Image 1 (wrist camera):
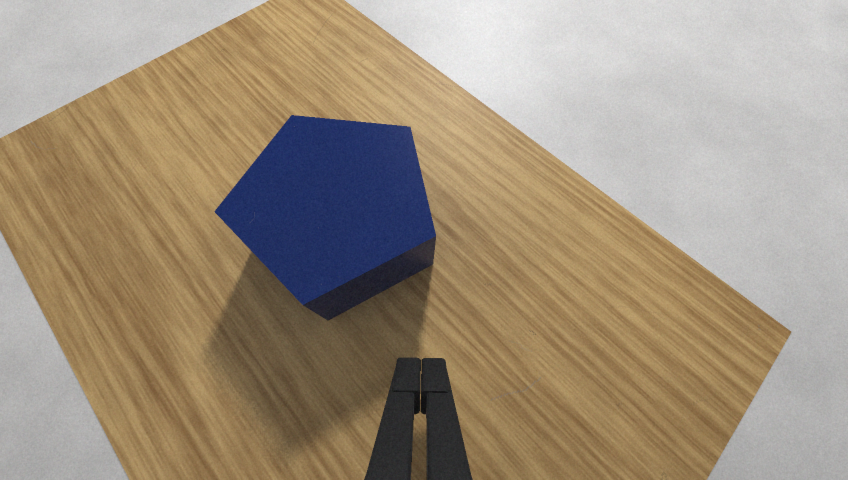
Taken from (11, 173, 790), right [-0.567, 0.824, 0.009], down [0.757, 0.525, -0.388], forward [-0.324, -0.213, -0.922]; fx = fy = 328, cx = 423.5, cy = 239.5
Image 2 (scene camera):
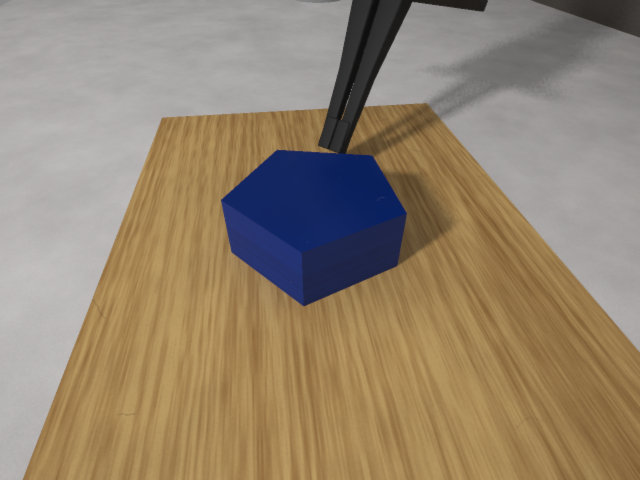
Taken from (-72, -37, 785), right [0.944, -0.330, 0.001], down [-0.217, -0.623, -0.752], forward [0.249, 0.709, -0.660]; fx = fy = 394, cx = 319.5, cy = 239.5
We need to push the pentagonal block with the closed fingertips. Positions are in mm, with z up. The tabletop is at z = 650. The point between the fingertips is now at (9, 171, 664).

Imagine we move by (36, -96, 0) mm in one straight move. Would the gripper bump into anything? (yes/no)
no
